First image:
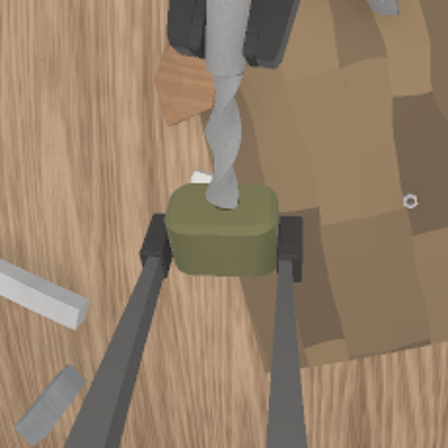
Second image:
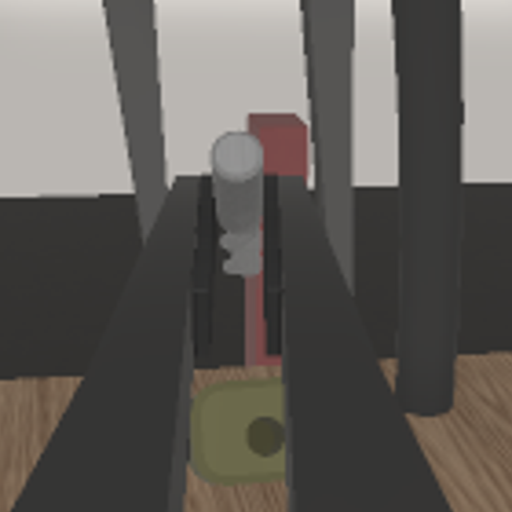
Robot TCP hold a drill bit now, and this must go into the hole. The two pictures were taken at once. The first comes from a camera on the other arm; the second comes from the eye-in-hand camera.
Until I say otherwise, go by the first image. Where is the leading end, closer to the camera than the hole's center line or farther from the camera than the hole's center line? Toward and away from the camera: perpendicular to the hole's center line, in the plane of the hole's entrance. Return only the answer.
Closer
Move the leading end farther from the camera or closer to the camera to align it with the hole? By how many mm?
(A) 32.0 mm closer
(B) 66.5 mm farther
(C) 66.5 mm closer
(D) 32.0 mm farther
D
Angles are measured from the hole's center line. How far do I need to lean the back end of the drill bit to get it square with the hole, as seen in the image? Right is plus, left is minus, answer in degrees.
-6.0°
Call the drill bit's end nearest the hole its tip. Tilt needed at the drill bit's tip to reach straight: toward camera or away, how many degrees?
Toward, 5.6°
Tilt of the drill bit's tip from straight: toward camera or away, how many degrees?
Away, 5.6°
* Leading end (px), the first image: (221,201)
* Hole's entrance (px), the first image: (225,200)
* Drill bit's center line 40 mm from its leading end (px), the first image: (225,51)
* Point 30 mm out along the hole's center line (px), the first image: (215,117)
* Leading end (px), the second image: (242,266)
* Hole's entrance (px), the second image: (265,436)
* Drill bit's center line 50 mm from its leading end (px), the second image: (238,189)
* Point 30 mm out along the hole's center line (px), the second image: (287,431)
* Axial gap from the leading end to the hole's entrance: 29.6 mm
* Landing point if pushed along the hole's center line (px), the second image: (226,290)
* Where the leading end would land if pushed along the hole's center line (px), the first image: (234,284)
